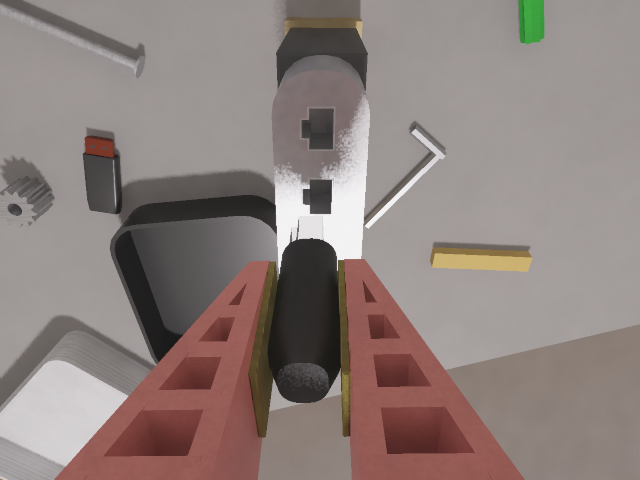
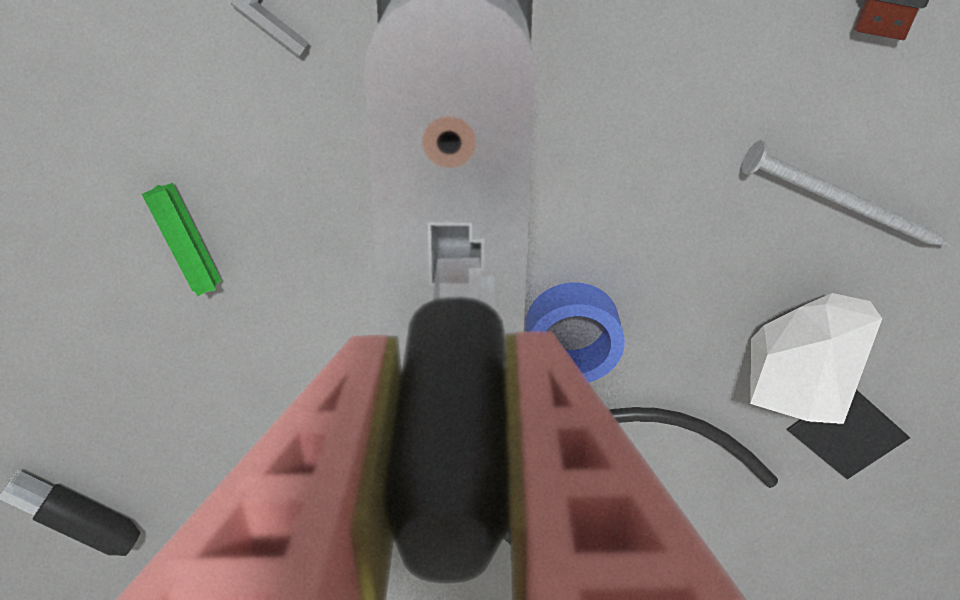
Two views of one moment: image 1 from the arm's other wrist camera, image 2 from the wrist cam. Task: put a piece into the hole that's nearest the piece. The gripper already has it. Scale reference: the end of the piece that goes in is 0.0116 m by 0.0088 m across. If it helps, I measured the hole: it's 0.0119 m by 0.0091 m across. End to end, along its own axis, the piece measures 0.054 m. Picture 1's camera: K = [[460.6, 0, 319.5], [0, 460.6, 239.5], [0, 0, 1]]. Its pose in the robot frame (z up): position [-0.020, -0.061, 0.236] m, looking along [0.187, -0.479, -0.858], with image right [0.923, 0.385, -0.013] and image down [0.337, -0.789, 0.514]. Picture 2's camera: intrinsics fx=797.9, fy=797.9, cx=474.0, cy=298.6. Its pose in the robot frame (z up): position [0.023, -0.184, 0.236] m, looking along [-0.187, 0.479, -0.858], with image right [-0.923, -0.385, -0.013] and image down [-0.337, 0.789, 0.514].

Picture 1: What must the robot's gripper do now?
Twist the piece 2.4° clockwise, as seen from its rear end. Shift the piece 2.2 mm right and 3.0 mm towards the camera. Then slide it straight in.
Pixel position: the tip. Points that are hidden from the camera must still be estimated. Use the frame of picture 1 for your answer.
(311, 233)
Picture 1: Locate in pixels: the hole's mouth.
(320, 197)
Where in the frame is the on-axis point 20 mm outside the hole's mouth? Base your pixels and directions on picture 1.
(319, 229)
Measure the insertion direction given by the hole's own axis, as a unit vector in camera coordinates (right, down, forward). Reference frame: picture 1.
[0.01, -0.51, 0.86]
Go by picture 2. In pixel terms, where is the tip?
(460, 289)
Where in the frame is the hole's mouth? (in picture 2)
(450, 254)
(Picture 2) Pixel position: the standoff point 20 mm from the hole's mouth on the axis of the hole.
(445, 312)
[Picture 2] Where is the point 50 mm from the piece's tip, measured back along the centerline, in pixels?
(446, 522)
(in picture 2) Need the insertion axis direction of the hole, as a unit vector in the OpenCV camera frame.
[0.01, -0.51, 0.86]
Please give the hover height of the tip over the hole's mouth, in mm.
17.5 mm
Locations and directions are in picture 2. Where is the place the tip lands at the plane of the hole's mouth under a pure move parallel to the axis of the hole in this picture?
(462, 240)
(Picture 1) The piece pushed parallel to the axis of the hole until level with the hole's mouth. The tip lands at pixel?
(313, 205)
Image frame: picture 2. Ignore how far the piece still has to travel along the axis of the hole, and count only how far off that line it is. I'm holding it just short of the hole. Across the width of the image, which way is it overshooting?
To the right.
